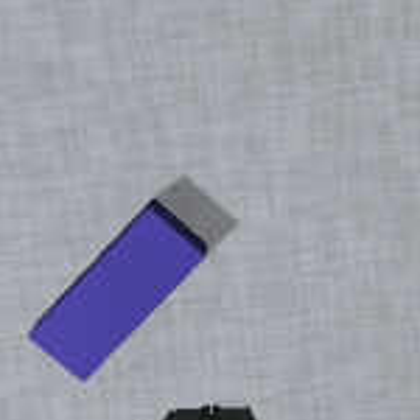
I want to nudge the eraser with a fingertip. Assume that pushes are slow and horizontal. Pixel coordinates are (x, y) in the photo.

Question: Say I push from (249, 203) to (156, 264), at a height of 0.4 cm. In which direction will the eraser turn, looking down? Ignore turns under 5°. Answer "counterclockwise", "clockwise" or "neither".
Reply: neither
